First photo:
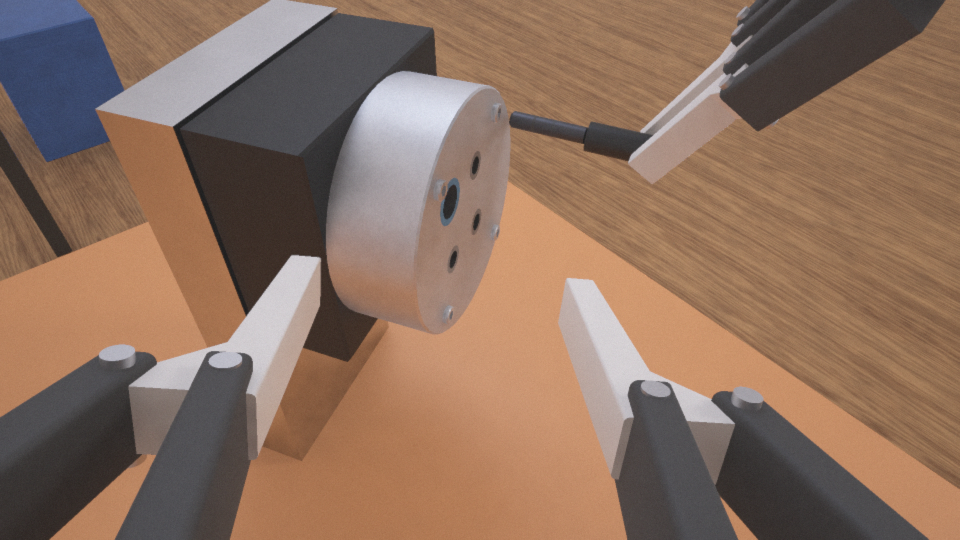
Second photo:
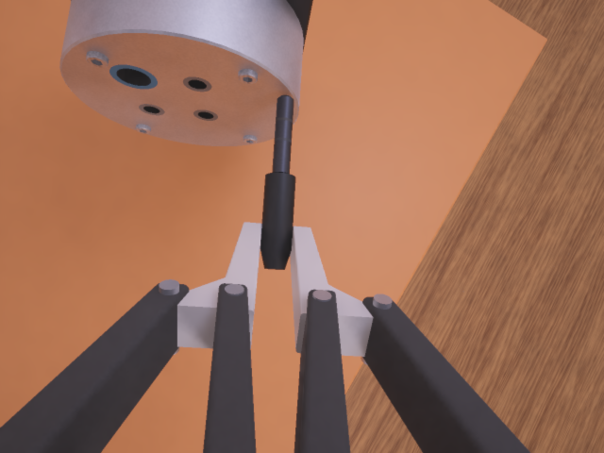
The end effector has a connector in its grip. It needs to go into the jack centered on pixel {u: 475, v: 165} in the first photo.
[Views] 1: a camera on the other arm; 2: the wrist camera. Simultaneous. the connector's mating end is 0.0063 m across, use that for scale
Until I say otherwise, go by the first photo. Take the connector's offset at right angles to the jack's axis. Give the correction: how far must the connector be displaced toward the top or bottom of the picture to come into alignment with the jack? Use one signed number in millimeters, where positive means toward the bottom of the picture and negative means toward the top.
+18.9 mm

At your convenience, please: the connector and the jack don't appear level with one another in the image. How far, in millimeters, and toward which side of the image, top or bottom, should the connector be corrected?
Toward the bottom, 18.9 mm

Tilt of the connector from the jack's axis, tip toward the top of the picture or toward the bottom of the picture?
up

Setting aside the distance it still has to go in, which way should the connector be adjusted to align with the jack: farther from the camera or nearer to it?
Nearer

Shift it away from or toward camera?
Toward

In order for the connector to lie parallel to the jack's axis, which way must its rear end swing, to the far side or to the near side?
near side

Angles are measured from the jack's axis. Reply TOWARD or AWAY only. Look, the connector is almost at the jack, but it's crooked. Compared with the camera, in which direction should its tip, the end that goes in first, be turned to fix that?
AWAY

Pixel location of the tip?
(511, 118)

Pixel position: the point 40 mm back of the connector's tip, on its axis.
(614, 142)

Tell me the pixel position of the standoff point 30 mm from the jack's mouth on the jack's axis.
(558, 183)

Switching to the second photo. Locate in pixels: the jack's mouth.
(197, 84)

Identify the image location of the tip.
(285, 97)

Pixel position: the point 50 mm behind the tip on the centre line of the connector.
(277, 231)

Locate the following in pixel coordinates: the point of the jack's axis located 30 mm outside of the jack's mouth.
(188, 163)

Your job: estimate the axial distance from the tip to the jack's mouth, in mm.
1.9 mm

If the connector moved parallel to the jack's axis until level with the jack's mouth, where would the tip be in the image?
(286, 92)

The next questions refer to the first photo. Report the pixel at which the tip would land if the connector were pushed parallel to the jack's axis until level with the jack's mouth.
(506, 117)
